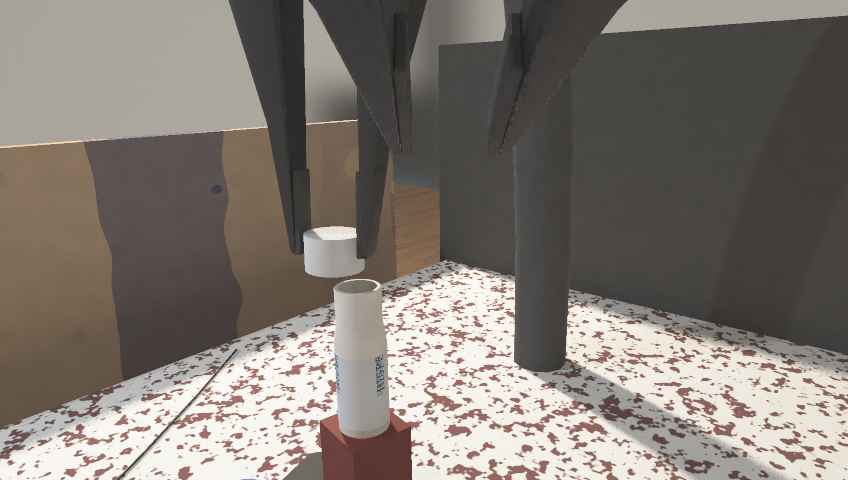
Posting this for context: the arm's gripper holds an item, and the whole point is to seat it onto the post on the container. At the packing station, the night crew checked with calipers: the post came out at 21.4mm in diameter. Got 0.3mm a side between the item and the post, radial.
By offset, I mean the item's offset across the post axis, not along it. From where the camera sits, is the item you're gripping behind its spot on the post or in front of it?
Behind
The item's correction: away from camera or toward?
Toward the camera.
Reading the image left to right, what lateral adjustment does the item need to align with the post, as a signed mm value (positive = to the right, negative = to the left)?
+10 mm
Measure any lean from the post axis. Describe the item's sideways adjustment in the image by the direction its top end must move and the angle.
Left, 2°
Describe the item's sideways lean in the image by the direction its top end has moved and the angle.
Right, 2°
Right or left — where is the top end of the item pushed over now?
It is pushed over to the right.
